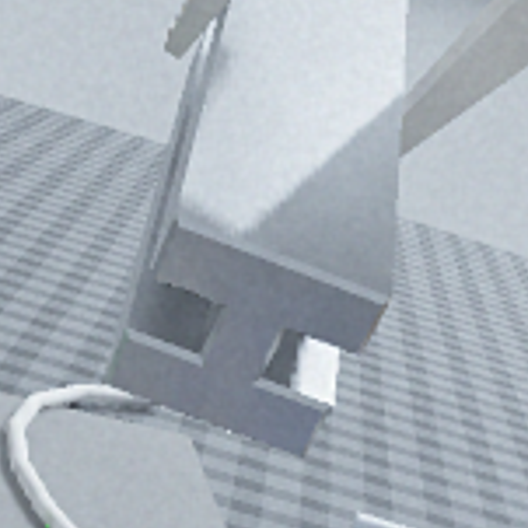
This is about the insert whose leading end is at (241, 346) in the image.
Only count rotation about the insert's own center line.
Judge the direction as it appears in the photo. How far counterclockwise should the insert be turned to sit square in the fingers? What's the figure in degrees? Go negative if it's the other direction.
-15.1

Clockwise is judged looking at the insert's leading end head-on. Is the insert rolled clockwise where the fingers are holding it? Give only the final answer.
No

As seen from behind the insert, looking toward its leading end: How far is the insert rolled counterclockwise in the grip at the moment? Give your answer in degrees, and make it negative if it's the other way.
-15.1

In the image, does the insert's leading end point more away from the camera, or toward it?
Toward
